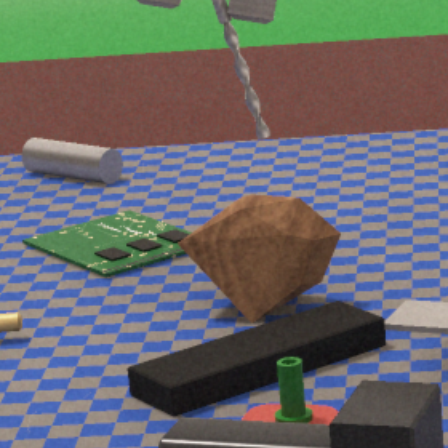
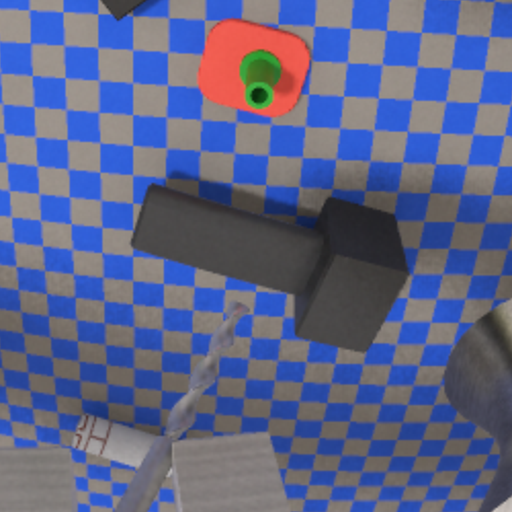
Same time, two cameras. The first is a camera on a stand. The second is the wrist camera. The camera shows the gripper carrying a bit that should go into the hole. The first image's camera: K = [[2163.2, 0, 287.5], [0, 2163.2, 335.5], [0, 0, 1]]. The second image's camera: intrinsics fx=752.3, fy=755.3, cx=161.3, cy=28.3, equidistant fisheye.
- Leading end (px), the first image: (264,137)
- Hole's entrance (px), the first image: (289,361)
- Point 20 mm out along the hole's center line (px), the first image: (284,297)
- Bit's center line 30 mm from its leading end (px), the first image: (230,35)
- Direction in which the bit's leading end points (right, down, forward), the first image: [0.31, 0.90, 0.30]
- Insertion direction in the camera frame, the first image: [0.08, 0.94, 0.35]
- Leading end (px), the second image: (239,306)
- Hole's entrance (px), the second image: (259,95)
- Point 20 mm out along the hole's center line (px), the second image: (257,130)
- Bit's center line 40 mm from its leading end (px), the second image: (152,473)
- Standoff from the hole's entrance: 71.0 mm
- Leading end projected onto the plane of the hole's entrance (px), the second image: (253,129)
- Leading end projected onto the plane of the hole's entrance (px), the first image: (284,373)
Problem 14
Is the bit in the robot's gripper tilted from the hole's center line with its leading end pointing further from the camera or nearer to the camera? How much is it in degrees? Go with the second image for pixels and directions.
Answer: Further, 1 degree
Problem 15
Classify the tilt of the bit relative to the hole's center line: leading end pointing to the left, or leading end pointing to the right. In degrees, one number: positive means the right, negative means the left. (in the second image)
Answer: +13
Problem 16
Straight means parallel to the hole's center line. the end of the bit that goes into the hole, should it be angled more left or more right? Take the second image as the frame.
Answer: left
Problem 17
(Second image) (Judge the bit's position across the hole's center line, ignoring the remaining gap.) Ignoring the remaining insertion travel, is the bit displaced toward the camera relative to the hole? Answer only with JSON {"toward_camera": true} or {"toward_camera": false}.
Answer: {"toward_camera": false}
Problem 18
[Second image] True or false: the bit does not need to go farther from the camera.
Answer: True
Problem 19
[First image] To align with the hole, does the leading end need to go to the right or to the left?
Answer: Right
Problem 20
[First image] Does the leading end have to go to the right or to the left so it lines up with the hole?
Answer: Right
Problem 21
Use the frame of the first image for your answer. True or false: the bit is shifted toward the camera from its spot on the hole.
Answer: True
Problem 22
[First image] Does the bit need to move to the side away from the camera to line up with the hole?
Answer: Yes
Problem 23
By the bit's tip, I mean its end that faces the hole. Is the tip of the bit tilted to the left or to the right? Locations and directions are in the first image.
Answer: The tip is tilted to the right.
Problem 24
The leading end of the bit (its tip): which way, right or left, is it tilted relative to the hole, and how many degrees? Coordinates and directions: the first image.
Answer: Right, 13°
